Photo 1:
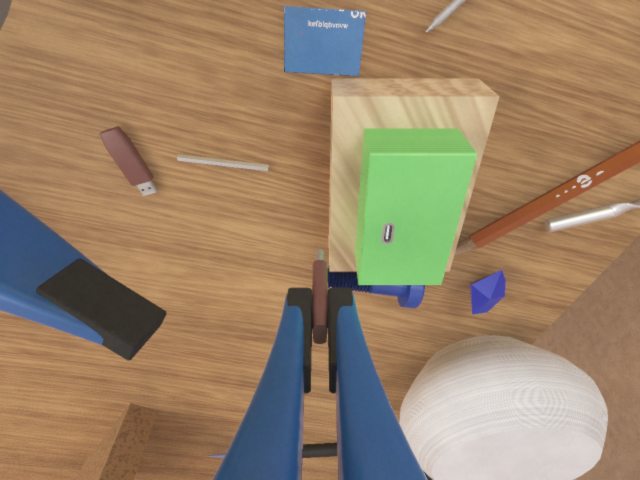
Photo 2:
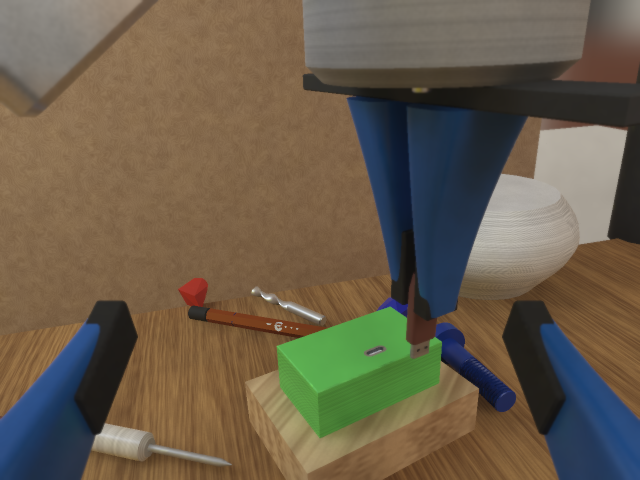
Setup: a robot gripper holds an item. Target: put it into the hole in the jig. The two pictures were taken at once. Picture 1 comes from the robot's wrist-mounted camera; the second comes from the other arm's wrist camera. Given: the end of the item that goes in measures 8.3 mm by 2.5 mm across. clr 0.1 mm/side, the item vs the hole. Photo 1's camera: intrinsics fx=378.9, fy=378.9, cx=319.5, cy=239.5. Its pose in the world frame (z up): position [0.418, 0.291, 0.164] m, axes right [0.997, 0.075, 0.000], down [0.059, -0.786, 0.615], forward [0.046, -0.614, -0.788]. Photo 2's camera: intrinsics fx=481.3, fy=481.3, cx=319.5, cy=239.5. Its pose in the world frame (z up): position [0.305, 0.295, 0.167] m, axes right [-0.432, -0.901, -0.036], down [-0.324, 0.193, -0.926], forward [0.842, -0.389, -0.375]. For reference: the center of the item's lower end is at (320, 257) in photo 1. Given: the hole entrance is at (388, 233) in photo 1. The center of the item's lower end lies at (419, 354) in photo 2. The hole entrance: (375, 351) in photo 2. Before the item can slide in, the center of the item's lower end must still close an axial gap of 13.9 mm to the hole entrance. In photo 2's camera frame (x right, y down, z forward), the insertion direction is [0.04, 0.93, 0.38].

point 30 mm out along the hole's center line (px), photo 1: (400, 288)
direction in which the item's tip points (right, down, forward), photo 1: [0.00, -0.64, 0.77]
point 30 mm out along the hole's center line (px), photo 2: (375, 288)
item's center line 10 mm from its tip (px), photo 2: (421, 331)
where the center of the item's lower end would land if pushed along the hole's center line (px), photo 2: (417, 385)
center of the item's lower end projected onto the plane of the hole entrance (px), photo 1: (320, 234)
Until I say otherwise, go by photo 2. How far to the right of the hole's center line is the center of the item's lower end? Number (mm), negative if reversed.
17
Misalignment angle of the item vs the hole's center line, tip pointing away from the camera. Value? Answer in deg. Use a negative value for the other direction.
-1
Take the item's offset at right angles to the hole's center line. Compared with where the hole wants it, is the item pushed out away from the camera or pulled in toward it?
Pulled in
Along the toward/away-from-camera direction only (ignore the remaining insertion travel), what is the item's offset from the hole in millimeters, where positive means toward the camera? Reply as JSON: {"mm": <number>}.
{"mm": 20}
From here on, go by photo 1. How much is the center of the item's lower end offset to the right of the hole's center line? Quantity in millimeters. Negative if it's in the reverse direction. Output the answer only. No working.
-26
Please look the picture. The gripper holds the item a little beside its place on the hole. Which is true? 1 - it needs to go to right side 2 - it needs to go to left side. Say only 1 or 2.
1
